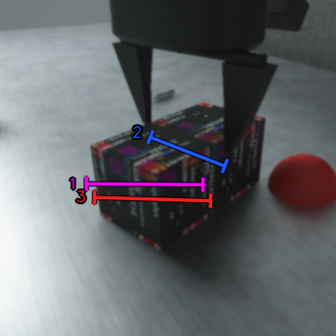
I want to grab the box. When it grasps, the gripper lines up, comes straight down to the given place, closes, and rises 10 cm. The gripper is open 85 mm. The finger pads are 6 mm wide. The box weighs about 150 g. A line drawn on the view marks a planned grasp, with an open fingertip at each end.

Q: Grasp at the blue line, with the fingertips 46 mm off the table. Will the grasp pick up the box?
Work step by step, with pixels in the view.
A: Open fingertips: (150, 137) and (224, 166)
Way in: clear.
The fingers overlap it by 17 mm from their tips.
Width at the pads: 70 mm
Once gripped, the pads press on it head-on.
Weight: about 150 g
Center of mass: (184, 165), 2 mm horizontally from the middle of where it's gripped
The pads can hold that.
Answer: Yes
